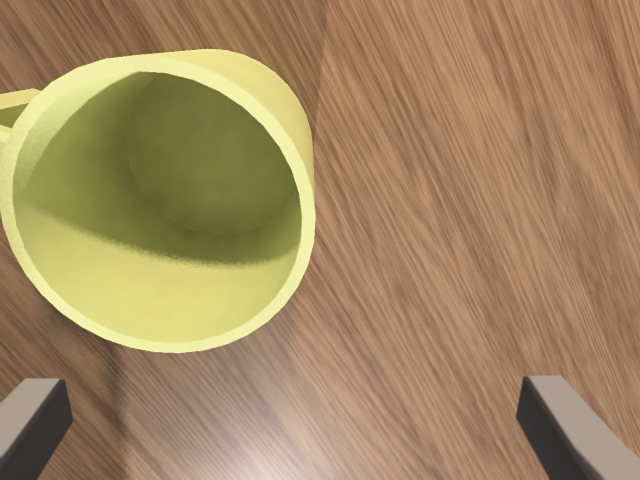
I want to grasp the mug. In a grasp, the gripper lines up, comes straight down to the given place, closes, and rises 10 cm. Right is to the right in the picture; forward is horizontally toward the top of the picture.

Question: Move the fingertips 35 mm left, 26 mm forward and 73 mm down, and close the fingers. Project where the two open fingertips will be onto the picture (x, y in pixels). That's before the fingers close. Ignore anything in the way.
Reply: (45, 187) and (339, 188)

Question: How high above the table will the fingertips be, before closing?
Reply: 57 mm

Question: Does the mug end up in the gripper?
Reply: Yes

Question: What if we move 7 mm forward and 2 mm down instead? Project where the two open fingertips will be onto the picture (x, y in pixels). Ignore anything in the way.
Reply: (69, 365) and (519, 363)
